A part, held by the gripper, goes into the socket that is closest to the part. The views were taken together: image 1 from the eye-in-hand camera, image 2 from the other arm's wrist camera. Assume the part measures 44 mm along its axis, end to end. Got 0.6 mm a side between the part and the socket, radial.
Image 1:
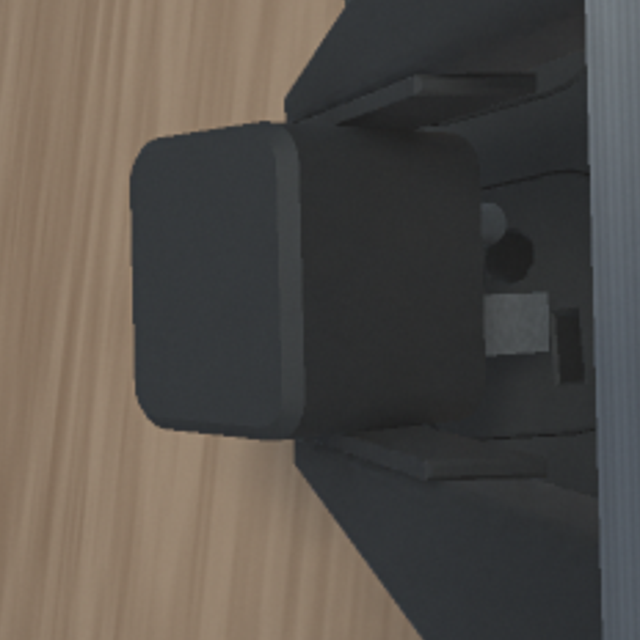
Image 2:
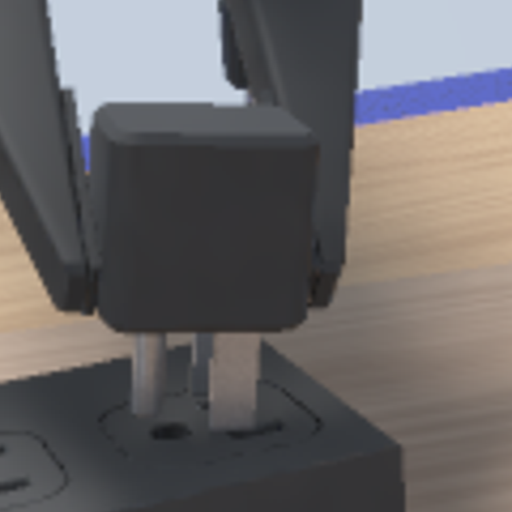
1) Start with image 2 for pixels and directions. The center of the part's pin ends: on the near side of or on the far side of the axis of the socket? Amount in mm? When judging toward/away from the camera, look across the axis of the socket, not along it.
1.6 mm to the near side

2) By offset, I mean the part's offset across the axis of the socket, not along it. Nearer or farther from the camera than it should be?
nearer

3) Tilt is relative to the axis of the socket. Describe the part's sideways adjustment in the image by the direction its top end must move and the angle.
Left, 8°

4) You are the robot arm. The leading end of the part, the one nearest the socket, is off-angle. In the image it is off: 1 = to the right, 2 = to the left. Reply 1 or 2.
2

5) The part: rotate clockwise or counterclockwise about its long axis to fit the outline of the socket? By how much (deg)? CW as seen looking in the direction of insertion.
8° counterclockwise

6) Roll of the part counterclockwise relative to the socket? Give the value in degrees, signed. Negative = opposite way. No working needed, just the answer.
-8
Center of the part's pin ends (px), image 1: (491, 275)
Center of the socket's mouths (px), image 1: (510, 308)
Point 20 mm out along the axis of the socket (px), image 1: (396, 286)
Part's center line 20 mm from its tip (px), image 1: (370, 278)
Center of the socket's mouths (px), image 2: (208, 422)
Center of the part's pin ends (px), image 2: (186, 412)
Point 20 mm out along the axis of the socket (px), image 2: (197, 292)
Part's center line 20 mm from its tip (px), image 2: (194, 281)
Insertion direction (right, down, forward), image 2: [0.09, 0.97, 0.21]
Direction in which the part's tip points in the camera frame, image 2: [-0.05, 0.98, 0.21]
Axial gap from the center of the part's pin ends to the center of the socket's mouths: 2.4 mm
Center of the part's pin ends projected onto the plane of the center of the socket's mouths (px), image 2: (187, 428)
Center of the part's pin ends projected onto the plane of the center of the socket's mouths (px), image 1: (504, 278)
